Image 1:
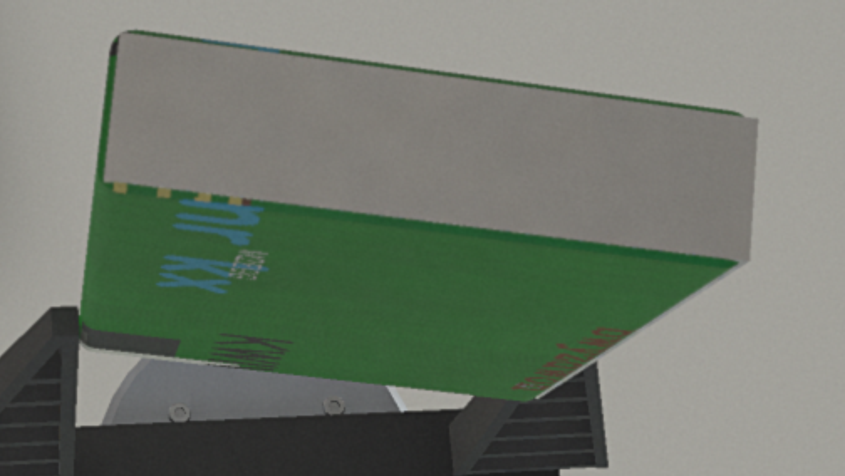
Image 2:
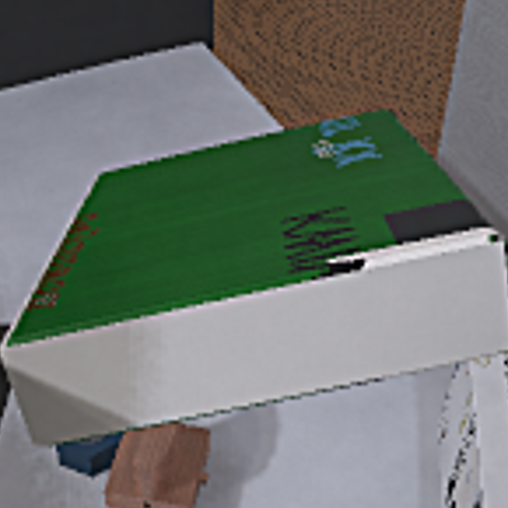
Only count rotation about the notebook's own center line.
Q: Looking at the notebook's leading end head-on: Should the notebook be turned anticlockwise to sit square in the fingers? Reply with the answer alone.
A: yes
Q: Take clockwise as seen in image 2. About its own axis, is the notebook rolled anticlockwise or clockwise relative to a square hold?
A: anticlockwise
